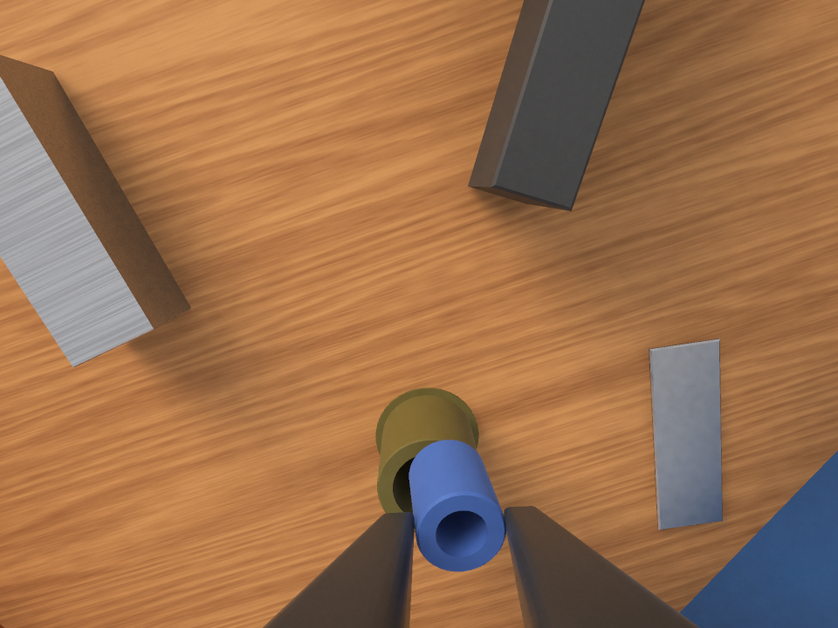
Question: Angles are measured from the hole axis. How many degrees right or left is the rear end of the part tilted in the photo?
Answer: 4° right.
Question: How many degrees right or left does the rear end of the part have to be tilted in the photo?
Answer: 4° left.
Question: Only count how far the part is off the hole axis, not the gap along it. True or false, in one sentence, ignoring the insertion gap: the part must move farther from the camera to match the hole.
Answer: True, it must move farther from the camera.
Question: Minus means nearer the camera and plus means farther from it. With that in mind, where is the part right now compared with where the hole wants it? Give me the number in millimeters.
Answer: -4.9 mm
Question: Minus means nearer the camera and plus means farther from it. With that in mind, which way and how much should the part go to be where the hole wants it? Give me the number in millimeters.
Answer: +4.9 mm
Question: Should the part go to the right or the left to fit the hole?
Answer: It should go to the left.
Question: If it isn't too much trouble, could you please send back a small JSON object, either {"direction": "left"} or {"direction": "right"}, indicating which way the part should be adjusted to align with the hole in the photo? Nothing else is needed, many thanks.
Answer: {"direction": "left"}
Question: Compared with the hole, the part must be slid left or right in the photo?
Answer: Left
